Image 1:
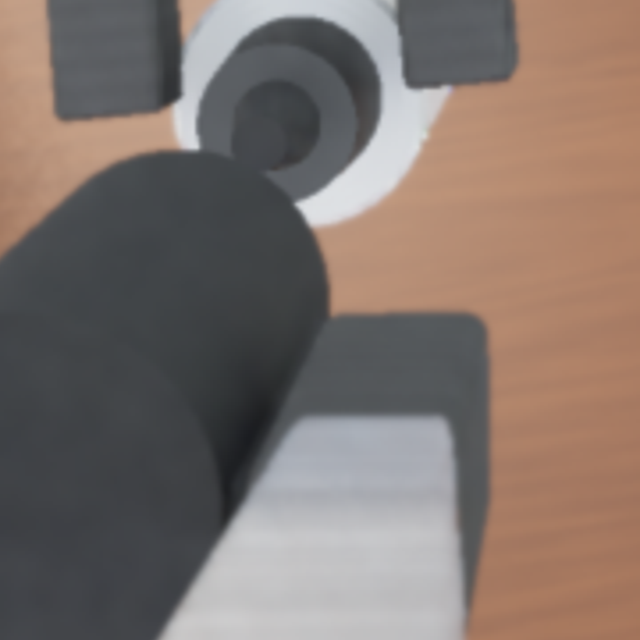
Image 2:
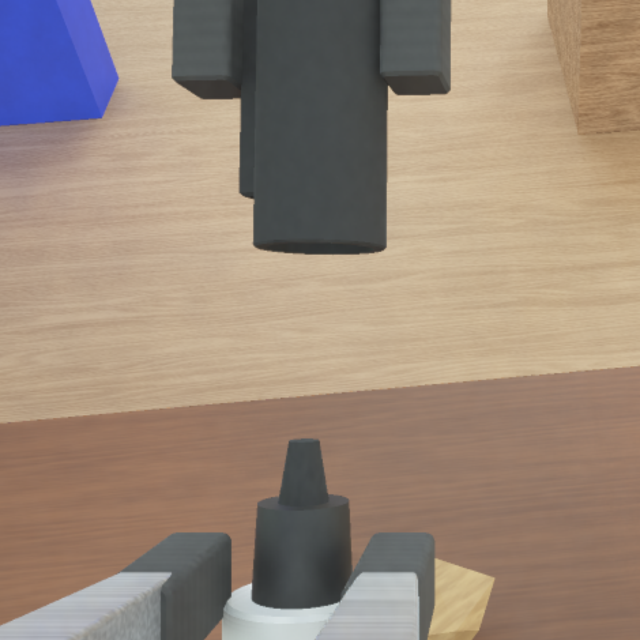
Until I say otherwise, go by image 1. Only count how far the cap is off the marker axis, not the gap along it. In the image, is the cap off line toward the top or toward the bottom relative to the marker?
Toward the bottom
